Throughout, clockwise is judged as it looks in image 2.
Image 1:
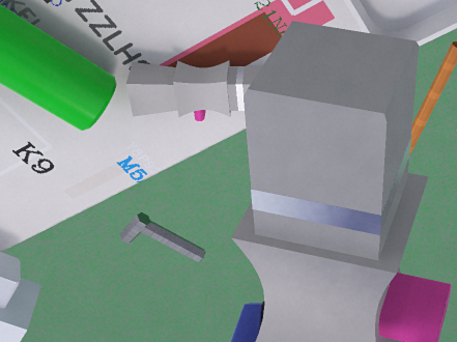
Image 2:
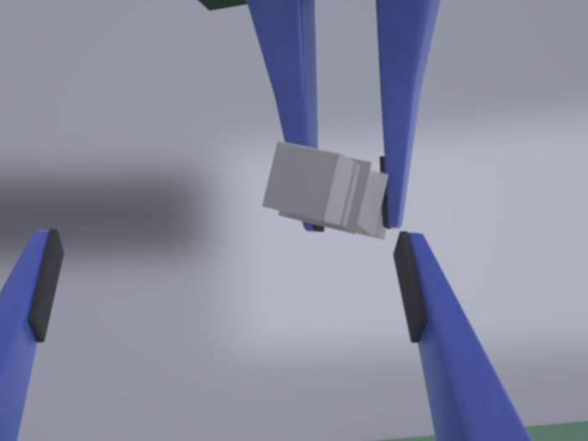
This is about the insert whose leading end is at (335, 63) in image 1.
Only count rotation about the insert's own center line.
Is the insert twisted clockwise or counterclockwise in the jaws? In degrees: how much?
Clockwise, 16°
